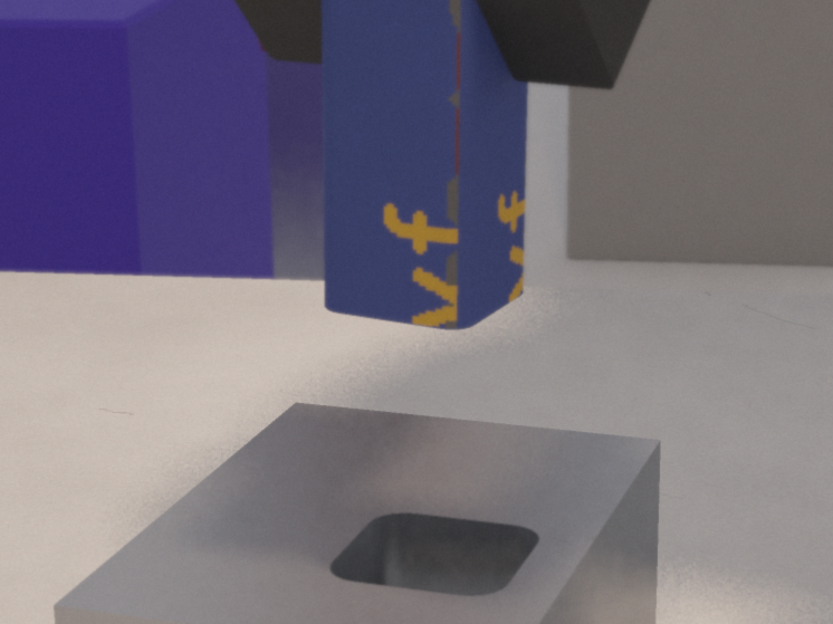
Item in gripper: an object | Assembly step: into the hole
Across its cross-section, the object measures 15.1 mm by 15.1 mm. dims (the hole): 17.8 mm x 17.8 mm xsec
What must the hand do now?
Turn the object 7 degrees counterclockwise, as seen from its upper end. Then slide it straight in.

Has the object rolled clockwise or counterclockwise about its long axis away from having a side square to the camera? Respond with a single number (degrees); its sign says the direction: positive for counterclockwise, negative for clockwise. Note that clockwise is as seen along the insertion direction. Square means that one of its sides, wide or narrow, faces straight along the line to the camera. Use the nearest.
-26
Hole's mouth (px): (436, 552)
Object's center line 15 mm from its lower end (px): (426, 142)
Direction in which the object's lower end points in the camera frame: [-0.01, 0.94, 0.33]
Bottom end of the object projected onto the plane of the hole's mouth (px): (428, 554)
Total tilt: 1 degree
